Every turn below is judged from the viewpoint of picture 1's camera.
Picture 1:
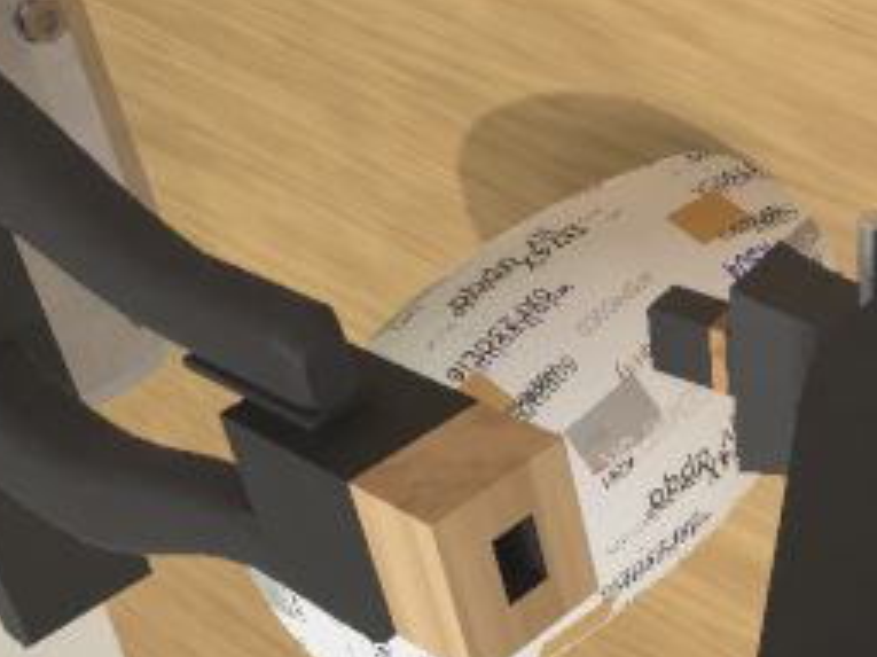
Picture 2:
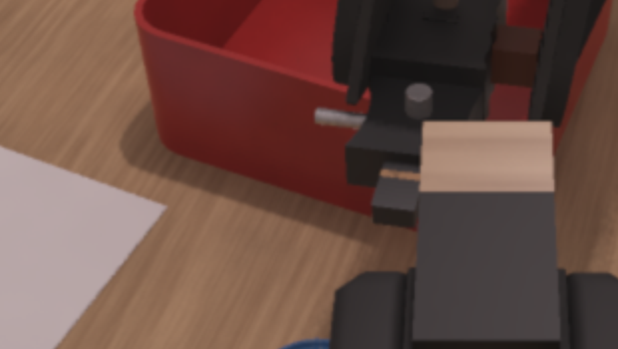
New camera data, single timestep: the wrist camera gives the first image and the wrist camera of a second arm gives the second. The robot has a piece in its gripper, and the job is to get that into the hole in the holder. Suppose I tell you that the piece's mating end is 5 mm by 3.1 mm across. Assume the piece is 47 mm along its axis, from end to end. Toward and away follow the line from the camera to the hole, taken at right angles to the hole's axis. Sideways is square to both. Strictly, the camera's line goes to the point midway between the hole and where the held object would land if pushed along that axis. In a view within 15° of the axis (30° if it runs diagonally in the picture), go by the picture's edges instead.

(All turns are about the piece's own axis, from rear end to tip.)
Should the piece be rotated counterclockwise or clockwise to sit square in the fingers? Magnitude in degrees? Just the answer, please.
counterclockwise, 5.9°
